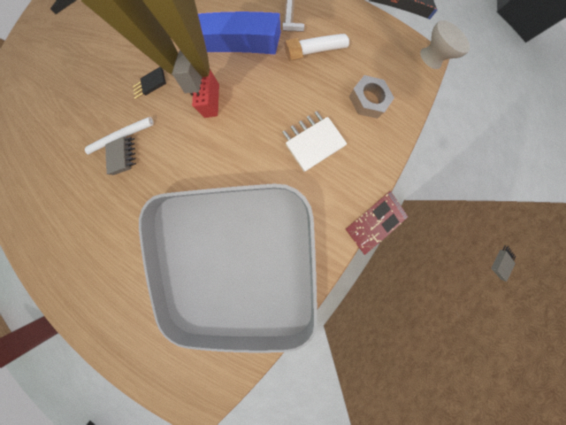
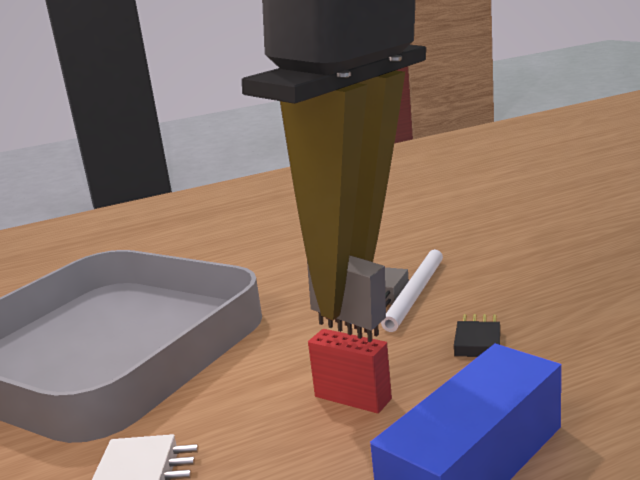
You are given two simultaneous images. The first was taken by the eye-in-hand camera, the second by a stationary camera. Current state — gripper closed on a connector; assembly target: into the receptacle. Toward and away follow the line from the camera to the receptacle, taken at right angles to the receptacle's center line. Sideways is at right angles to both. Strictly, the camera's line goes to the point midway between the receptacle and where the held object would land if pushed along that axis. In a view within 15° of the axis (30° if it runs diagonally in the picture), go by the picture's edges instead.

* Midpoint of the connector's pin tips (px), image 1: [198, 81]
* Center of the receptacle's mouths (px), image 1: [201, 86]
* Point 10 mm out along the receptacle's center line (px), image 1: [196, 81]
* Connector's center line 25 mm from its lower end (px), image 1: [188, 62]
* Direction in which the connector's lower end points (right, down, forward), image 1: [-0.04, 0.05, 1.00]
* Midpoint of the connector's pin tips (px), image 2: [348, 329]
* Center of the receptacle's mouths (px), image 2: [346, 341]
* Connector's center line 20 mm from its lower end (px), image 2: [346, 290]
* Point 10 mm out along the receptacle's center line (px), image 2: [344, 321]
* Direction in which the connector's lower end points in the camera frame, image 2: [0.06, 0.89, 0.46]
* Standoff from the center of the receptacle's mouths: 6.4 mm
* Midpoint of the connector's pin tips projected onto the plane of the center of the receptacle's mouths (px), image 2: [349, 342]
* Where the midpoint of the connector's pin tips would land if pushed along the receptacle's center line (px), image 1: [201, 85]
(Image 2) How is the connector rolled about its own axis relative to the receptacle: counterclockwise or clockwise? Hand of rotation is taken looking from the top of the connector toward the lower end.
Clockwise
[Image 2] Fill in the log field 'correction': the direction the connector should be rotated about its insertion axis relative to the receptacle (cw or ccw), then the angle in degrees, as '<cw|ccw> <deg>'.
ccw 4
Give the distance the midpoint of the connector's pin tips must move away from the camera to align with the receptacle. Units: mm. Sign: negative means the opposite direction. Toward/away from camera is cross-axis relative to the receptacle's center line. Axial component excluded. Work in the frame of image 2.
+0.9
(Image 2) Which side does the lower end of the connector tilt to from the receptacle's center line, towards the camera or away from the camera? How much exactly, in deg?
Away, 6°
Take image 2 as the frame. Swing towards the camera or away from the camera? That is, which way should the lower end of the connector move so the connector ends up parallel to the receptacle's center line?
Towards
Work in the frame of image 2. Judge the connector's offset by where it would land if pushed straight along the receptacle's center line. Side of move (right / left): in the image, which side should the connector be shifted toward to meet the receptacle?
Left
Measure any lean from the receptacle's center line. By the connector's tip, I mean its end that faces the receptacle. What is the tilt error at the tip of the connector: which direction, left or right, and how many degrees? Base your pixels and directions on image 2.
Left, 3°
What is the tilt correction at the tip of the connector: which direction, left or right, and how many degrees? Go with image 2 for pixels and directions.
Right, 3°
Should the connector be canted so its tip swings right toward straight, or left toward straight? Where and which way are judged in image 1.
Right
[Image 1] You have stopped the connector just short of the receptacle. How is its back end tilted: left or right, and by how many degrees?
Right, 6°
